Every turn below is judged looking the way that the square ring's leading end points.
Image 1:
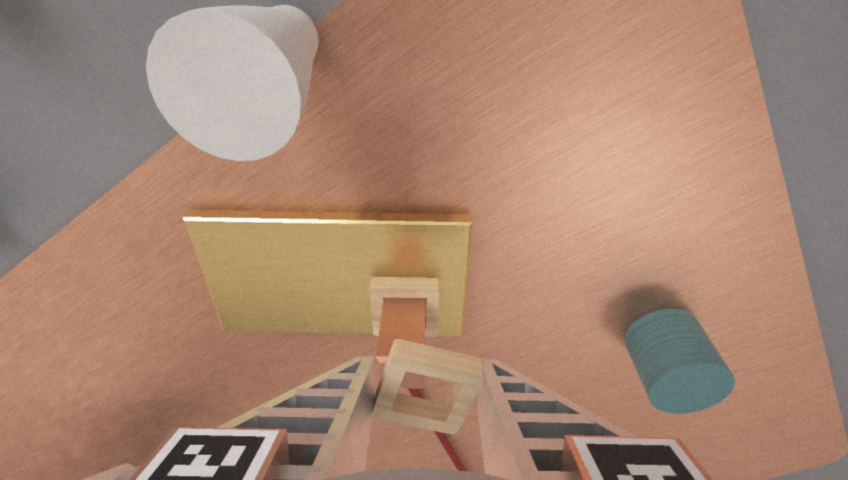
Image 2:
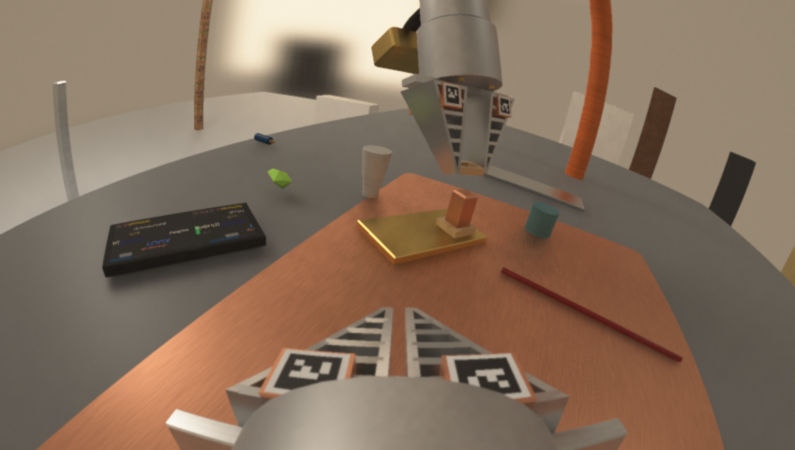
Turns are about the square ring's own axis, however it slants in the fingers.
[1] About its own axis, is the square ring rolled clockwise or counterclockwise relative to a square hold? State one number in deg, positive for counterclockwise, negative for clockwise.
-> -16
